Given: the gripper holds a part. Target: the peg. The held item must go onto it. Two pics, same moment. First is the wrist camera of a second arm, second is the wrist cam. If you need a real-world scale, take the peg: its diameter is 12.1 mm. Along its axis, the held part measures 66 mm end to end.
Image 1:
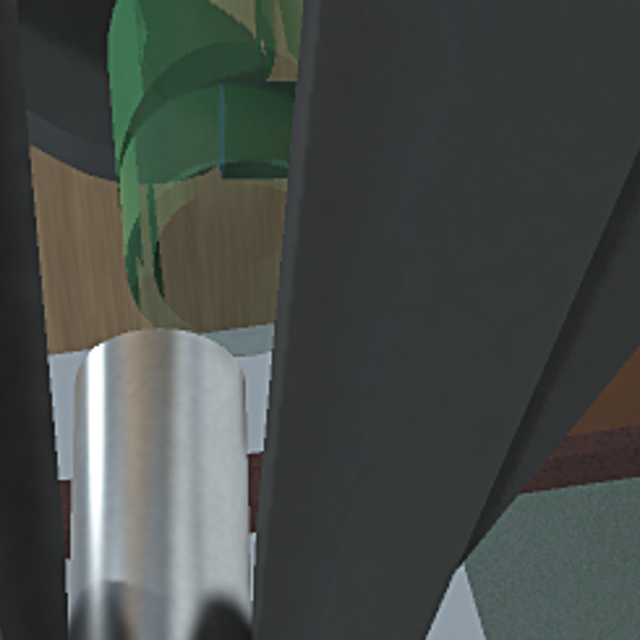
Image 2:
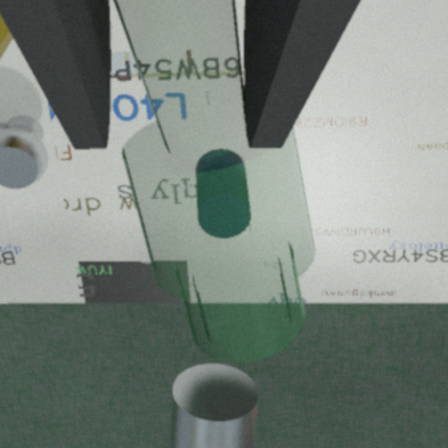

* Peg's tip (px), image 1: (160, 387)
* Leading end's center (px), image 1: (240, 262)
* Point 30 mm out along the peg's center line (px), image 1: (160, 94)
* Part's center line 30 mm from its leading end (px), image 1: (210, 63)
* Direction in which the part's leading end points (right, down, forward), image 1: [0.05, 0.69, -0.72]
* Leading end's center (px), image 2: (248, 322)
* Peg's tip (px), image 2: (215, 391)
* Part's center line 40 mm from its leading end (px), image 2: (193, 80)
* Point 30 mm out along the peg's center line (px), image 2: (228, 210)
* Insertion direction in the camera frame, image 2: [-0.03, 0.90, 0.44]
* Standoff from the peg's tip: 8 mm
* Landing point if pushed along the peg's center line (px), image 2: (244, 366)
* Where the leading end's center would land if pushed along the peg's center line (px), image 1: (243, 345)

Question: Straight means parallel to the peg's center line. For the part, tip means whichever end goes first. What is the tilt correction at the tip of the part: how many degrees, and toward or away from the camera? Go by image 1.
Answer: 13.9° away from the camera

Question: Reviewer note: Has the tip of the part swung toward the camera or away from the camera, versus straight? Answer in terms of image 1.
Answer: The tip has swung 13.9° toward the camera.

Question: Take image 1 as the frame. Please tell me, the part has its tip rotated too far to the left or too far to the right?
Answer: Too far to the right.

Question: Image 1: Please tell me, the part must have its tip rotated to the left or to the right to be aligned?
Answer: To the left.

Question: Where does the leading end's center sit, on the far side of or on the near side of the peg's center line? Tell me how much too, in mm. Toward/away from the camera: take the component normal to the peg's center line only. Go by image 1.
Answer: Near side, 4 mm

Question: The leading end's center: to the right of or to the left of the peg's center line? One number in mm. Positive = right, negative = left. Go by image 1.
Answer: 6

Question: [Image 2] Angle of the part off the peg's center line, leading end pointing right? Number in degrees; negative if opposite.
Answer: 13.6

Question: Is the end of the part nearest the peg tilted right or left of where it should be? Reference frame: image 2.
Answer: right
